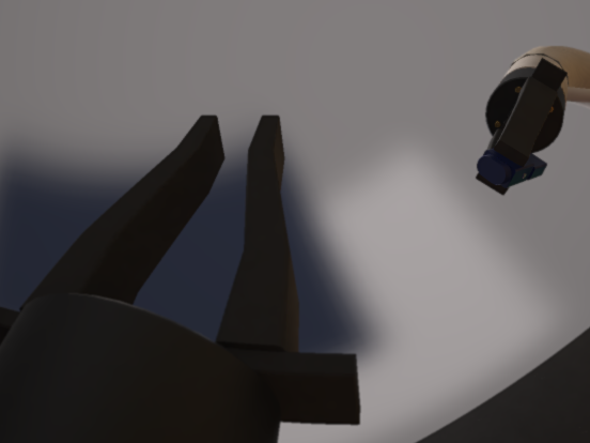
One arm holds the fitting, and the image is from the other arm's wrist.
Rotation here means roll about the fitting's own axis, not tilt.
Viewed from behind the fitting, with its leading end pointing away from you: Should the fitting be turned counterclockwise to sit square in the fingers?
Yes
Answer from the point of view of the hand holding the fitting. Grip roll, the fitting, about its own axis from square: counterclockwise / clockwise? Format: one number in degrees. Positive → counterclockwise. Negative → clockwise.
-5.7
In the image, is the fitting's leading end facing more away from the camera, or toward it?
Toward
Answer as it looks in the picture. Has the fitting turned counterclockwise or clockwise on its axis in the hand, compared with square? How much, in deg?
Counterclockwise, 5.7 degrees
